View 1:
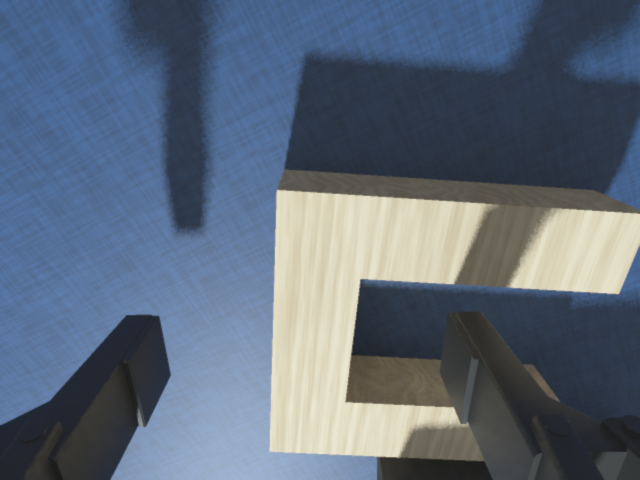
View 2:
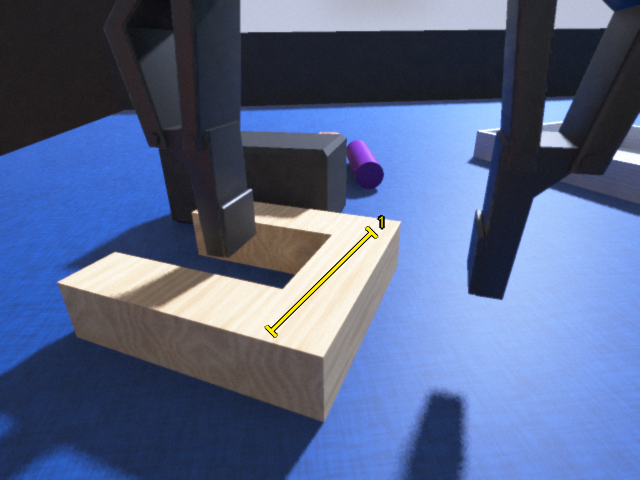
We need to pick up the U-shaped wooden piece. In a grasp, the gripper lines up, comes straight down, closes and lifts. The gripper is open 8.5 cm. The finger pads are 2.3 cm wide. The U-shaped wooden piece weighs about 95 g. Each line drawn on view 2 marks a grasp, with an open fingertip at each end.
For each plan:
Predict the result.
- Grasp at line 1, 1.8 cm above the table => A finger hits the U-shaped wooden piece on the way in.
